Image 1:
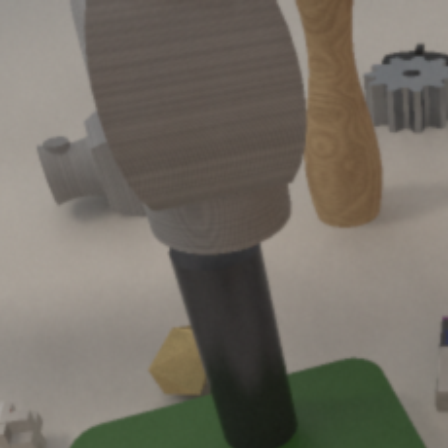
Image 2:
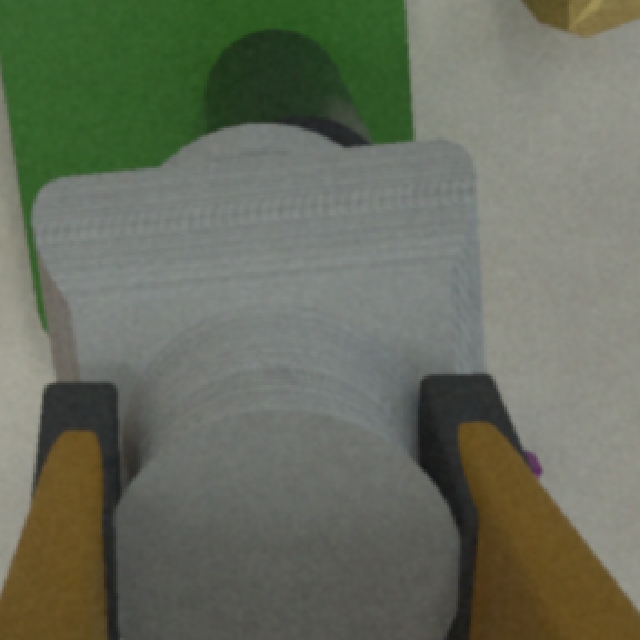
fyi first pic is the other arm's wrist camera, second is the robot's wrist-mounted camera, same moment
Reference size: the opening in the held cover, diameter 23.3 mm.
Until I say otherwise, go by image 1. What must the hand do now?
Shift the held cover 3.6 mm to the left and 5.7 mm further from the camera. Then push it straight on.
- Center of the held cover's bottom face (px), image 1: [222, 216]
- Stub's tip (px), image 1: [214, 246]
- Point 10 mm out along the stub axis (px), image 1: [205, 209]
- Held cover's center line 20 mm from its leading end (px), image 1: [202, 134]
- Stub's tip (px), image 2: [301, 203]
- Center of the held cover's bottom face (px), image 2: [261, 256]
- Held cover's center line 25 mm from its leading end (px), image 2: [266, 328]
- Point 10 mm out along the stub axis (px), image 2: [307, 225]
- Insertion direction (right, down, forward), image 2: [0.03, -0.33, 0.95]
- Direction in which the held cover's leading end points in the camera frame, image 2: [0.06, -0.33, 0.94]
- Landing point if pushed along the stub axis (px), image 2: [257, 230]
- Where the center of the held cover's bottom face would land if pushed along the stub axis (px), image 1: [231, 254]
